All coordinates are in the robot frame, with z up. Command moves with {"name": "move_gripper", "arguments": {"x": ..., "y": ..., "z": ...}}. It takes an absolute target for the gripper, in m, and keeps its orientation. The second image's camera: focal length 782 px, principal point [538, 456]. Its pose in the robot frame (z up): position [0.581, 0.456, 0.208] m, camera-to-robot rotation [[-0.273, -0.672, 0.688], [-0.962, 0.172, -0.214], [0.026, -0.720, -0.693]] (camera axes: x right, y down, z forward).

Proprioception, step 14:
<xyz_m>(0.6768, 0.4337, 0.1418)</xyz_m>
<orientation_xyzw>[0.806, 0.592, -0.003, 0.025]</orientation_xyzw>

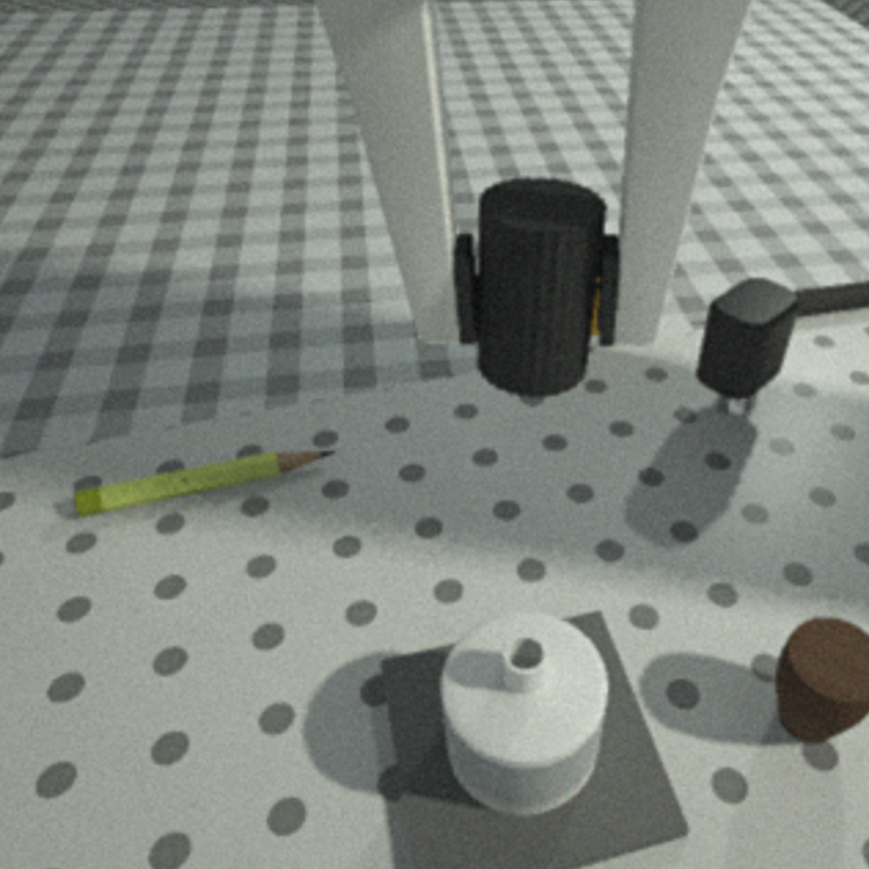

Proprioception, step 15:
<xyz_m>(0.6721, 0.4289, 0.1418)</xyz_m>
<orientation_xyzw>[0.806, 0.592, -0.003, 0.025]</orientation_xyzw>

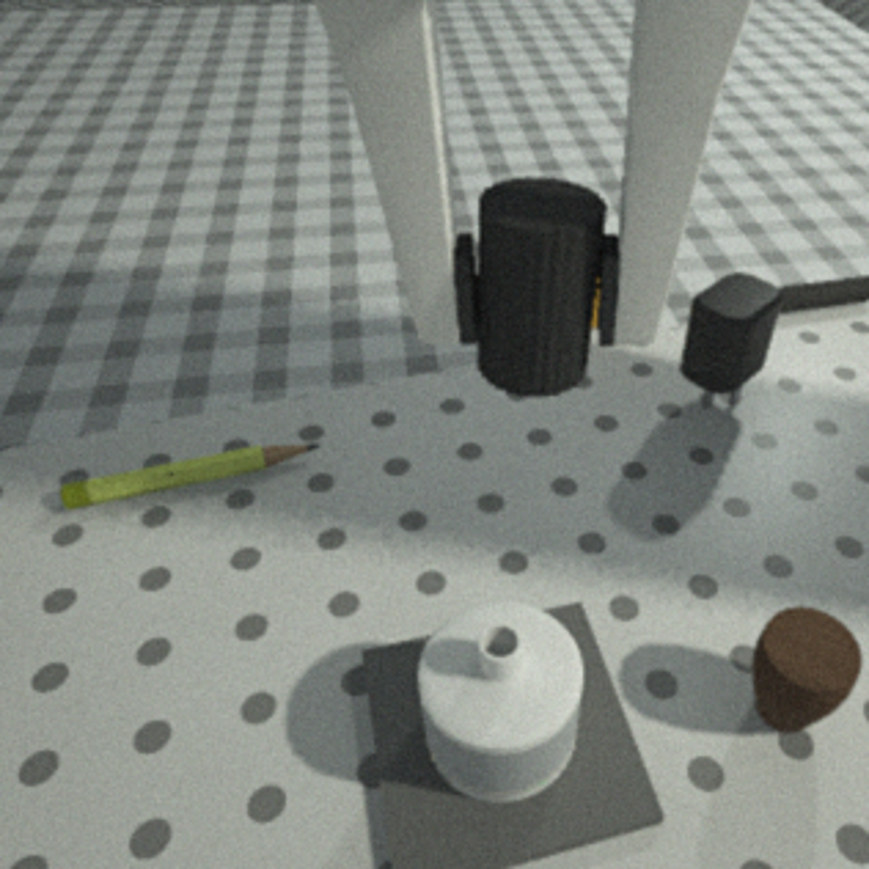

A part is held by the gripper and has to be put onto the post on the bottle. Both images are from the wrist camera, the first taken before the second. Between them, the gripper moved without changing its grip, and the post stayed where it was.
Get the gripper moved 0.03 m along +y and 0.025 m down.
{"name": "move_gripper", "arguments": {"x": 0.6721, "y": 0.4589, "z": 0.1168}}
